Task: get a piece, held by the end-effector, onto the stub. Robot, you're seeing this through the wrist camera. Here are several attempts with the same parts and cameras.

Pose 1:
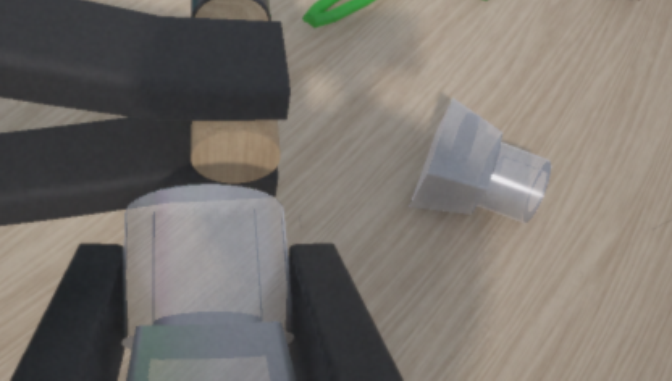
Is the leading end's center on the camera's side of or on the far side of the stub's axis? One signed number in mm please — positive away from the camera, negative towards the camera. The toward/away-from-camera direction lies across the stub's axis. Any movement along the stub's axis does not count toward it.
0.3

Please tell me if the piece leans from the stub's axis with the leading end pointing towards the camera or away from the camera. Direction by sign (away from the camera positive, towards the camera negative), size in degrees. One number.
-9
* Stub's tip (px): (236, 158)
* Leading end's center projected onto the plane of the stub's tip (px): (204, 160)

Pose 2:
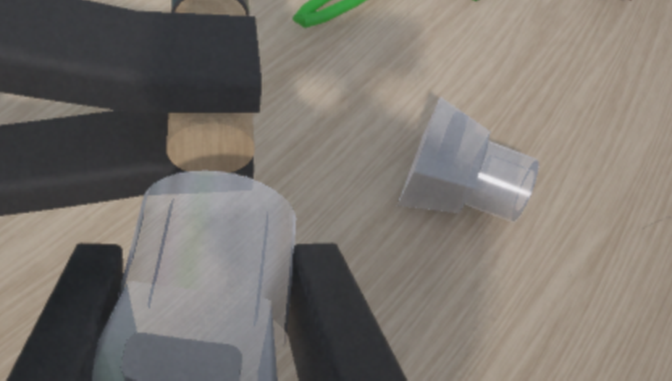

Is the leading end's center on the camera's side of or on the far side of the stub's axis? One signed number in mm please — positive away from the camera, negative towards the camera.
2.0

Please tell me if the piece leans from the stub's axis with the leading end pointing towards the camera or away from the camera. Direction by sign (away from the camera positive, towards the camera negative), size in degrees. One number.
3
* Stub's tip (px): (210, 150)
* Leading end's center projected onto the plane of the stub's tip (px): (217, 156)

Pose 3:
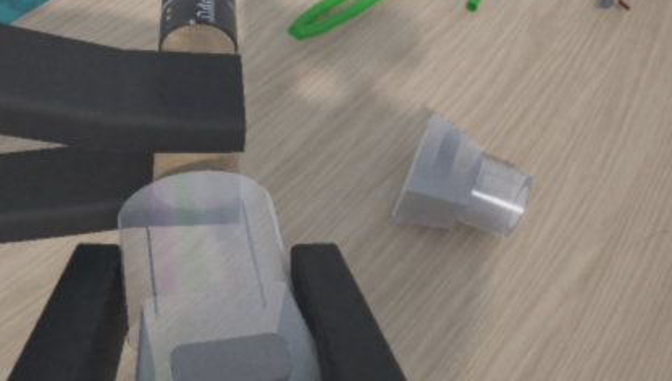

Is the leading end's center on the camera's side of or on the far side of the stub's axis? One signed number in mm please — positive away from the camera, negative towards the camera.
-3.1

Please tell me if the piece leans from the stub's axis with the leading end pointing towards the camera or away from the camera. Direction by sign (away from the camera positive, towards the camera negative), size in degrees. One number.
3
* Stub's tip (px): (196, 188)
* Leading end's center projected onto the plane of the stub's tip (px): (196, 179)

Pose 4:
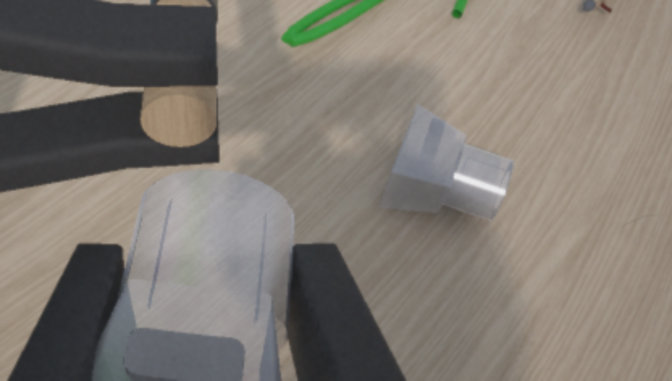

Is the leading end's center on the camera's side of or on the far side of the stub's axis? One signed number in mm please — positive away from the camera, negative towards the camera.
-7.9

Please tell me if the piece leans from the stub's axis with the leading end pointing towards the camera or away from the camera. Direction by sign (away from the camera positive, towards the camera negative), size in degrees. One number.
0
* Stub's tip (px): (178, 122)
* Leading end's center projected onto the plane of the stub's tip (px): (215, 97)

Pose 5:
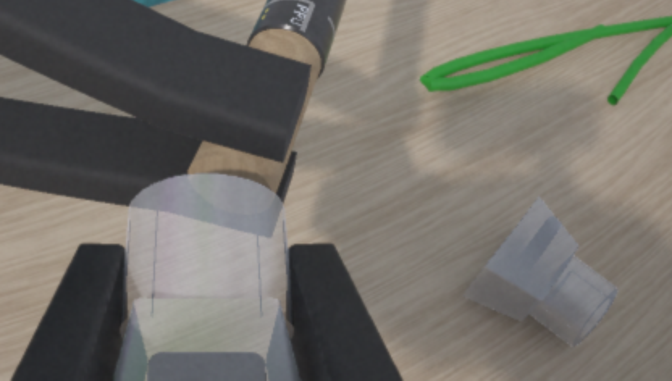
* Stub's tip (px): (229, 187)
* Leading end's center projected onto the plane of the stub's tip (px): (220, 184)

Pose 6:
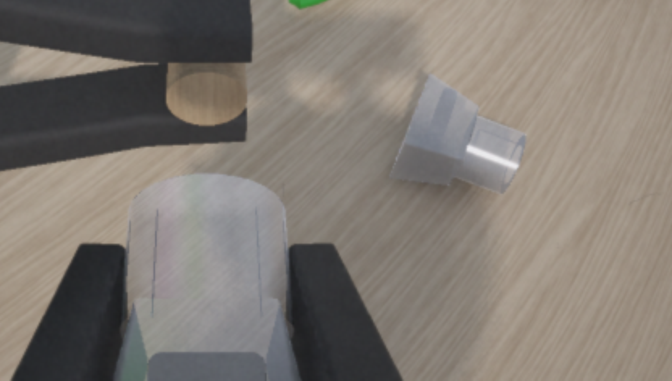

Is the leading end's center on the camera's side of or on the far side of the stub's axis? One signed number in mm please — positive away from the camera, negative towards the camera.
0.0

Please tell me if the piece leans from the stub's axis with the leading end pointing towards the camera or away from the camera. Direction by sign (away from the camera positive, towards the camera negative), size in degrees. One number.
0
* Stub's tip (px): (206, 100)
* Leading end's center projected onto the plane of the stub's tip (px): (206, 100)

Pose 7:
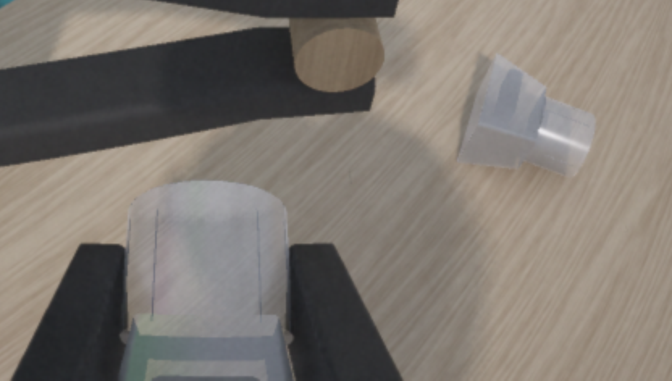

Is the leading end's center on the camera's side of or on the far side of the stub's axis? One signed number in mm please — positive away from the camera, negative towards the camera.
13.4

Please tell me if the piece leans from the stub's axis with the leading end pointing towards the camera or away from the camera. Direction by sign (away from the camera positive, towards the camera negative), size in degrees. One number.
-6
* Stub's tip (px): (340, 61)
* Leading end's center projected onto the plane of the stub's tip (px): (207, 119)

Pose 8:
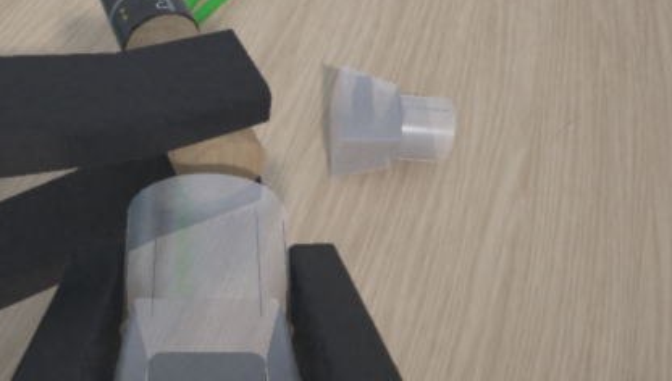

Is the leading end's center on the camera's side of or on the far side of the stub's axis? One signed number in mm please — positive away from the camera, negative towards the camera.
0.2
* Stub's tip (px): (225, 173)
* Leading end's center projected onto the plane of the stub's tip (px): (194, 188)
